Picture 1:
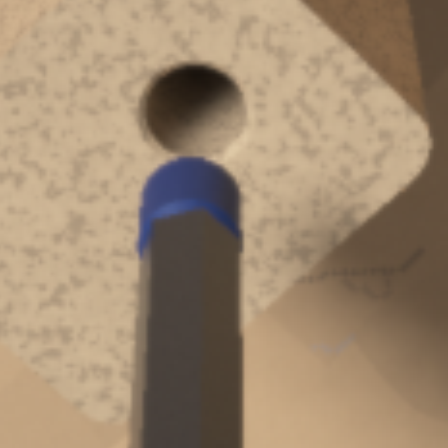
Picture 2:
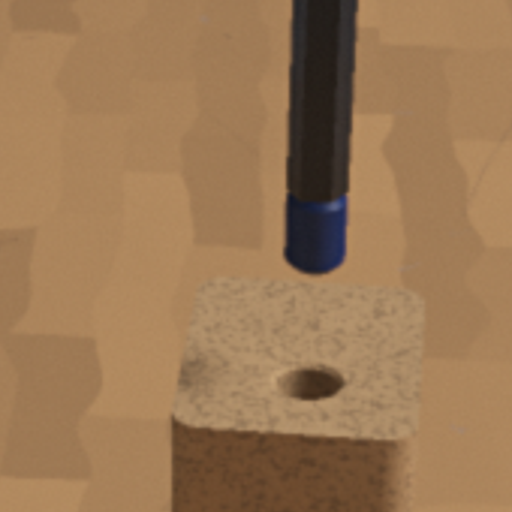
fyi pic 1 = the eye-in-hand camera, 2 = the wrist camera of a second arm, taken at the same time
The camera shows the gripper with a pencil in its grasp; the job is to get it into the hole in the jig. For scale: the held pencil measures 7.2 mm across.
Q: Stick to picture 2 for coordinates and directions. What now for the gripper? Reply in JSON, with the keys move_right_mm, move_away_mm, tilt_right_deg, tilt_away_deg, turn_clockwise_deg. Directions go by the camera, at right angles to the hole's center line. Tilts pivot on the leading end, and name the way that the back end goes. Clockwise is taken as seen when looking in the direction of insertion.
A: {"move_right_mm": -0.2, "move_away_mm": -0.1, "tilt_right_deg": 0, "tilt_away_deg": 0, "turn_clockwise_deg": 0}
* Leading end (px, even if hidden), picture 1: (191, 197)
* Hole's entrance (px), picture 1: (195, 115)
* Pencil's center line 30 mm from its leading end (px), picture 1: (186, 390)
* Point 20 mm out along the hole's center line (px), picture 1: (193, 222)
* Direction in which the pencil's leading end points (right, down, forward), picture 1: [0.02, -0.48, 0.88]
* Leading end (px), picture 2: (314, 264)
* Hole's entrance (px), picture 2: (307, 381)
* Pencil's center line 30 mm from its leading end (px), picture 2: (324, 21)
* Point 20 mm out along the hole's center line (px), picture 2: (314, 231)
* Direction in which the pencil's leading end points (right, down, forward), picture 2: [-0.03, 0.83, 0.56]
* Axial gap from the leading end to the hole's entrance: 15.7 mm
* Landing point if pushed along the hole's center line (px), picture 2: (309, 380)
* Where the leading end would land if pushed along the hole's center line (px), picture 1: (193, 114)
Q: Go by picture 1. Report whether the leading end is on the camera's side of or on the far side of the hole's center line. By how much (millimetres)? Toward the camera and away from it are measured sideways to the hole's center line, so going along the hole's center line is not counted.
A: 0.0 mm
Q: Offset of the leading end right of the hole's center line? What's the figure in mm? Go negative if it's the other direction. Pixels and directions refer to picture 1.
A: -0.2
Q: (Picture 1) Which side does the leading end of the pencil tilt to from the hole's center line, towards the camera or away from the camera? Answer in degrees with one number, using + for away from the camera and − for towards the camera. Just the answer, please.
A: 0
